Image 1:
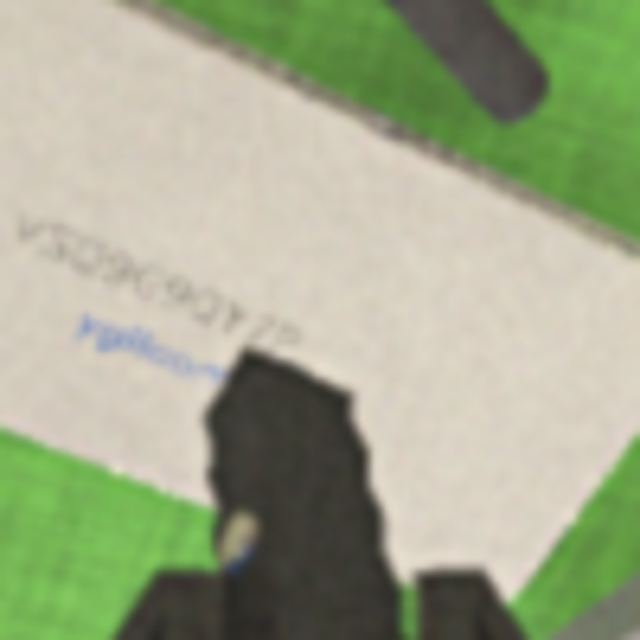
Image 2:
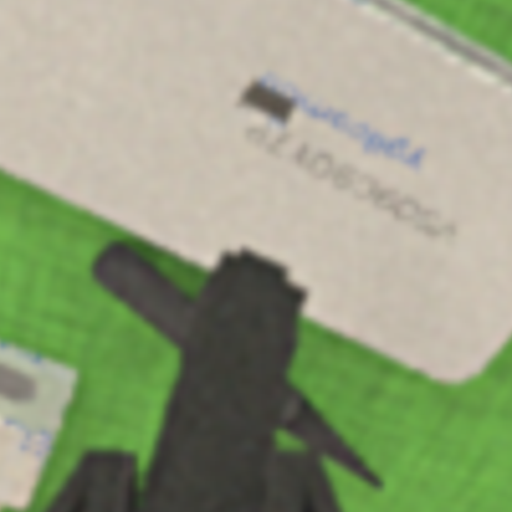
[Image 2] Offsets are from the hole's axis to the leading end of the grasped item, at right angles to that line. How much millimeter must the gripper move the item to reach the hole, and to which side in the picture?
4.7 mm to the left
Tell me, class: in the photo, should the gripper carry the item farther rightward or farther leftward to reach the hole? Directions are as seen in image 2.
It should carry it farther leftward.
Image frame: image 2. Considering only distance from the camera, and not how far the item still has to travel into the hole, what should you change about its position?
Move it closer to the camera
